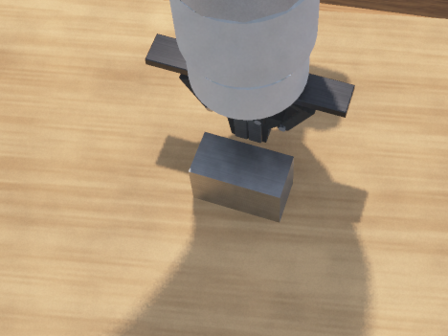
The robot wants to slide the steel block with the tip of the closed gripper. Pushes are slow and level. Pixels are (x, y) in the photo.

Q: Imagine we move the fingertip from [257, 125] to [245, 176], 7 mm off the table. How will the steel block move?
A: It slides along with almost no turn.
